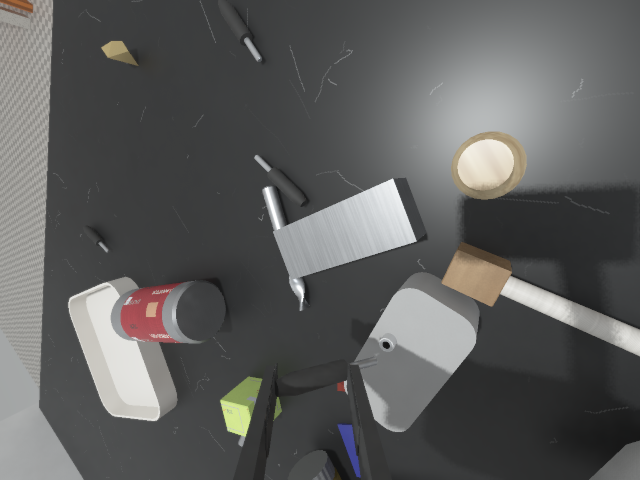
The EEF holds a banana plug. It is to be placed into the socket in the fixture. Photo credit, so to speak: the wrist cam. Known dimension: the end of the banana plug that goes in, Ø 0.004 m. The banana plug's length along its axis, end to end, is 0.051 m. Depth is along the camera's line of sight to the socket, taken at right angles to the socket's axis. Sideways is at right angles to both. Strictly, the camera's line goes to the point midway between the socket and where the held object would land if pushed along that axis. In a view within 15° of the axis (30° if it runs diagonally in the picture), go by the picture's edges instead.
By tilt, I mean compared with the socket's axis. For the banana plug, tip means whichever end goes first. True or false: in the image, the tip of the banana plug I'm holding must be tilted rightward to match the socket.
False

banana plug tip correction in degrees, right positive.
-30

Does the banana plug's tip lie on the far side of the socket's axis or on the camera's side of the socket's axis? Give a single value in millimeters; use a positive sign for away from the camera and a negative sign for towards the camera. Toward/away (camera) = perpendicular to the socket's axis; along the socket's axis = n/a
0.8

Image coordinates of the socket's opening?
[386, 345]

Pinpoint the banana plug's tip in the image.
[375, 360]

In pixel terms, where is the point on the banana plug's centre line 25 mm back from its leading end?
[331, 373]

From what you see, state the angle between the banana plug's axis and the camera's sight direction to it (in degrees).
55

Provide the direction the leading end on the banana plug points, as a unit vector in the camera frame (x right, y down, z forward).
[0.88, -0.03, 0.48]

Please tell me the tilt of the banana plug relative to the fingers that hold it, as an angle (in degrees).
64

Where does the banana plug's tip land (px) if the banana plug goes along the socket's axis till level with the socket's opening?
[385, 345]

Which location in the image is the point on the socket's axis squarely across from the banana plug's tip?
[376, 359]
